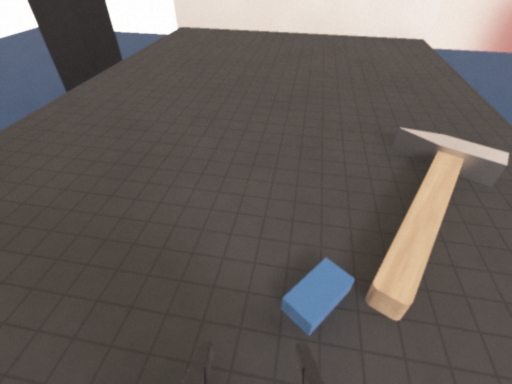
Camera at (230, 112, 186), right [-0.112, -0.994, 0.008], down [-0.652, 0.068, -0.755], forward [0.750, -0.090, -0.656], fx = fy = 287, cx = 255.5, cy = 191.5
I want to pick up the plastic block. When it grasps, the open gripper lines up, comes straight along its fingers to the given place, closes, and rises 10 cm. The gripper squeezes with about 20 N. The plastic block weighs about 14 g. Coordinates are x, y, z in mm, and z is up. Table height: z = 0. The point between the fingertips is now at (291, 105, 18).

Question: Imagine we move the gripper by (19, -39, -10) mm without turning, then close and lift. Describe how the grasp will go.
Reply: It slips out as the fingers close.

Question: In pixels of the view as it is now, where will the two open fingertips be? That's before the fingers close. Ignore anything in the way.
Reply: (276, 317) and (347, 318)
